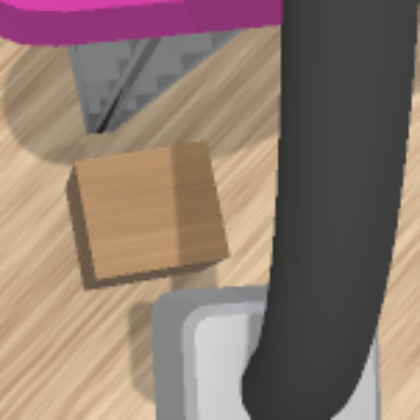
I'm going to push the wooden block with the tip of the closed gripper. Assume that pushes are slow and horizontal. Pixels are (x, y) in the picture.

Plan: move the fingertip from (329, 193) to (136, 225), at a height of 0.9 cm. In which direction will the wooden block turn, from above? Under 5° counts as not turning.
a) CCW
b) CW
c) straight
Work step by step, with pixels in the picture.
In the picture, it goes mostly left.
The center of mass is at (141, 219). Projected to the push's height, it's at (137, 224).
The push's line passes through the center of mass.
Pushing left, through the center of mass, slides it with almost no turn.
Answer: c
